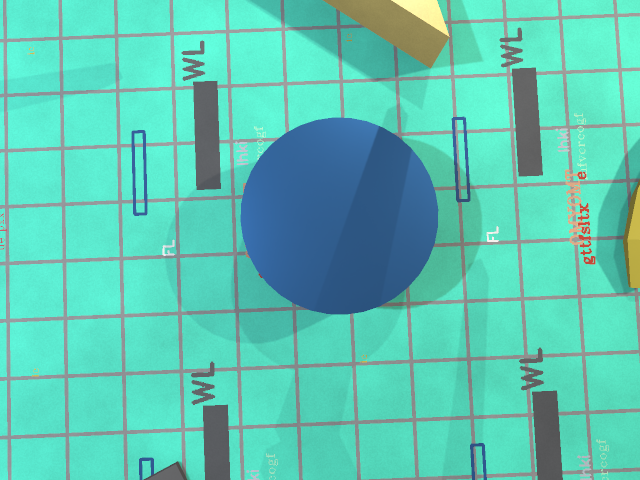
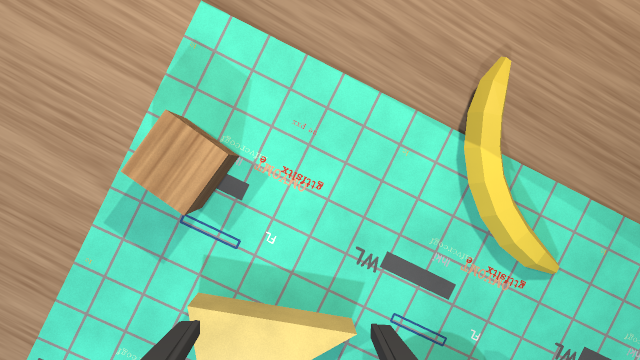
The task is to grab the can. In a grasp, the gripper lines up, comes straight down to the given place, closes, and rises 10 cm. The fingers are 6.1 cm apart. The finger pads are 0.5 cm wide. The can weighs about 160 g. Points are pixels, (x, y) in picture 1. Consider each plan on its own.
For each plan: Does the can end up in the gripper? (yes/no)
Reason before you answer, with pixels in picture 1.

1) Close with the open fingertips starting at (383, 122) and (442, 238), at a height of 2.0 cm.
Way in: clear.
The fingers overlap it by 1.5 cm from their tips.
They meet a corner or a slope.
That's too steep for friction to hold.
Answer: no

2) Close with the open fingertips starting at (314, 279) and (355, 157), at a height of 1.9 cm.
Way in: a finger hits the can at (318, 287).
Answer: no
